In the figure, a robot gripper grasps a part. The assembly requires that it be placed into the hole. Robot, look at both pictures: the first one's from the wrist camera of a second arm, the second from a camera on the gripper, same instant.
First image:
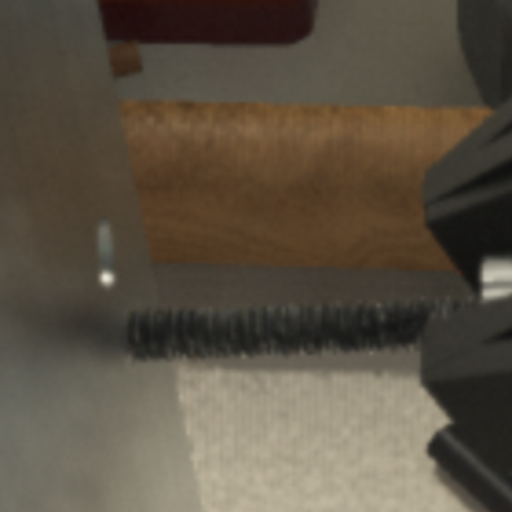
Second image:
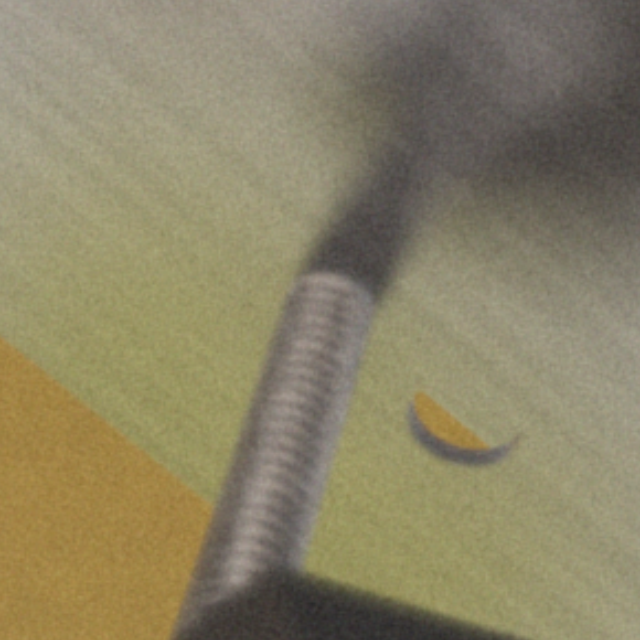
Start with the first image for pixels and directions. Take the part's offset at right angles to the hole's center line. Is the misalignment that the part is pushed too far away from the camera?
Yes

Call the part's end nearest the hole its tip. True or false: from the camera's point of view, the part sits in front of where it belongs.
False

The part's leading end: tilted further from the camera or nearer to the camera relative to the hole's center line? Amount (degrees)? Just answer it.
further, 4°

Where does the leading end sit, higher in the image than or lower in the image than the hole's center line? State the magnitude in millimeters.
lower, 7.6 mm

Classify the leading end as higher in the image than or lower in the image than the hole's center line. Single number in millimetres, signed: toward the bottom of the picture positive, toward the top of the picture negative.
7.6
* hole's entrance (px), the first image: [106, 251]
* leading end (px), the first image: [128, 336]
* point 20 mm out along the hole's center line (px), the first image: [335, 243]
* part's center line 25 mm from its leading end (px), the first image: [399, 325]
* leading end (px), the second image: [329, 306]
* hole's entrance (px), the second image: [464, 423]
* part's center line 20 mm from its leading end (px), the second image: [251, 557]
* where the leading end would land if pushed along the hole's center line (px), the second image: [331, 302]
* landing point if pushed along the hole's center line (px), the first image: [124, 336]

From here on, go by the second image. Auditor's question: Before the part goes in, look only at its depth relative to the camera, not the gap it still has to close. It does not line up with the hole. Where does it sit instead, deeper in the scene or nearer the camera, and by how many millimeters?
Nearer the camera, 5.1 mm

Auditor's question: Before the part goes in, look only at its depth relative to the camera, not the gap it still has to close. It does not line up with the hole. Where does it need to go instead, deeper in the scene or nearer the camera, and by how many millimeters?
Deeper in the scene, 5.1 mm
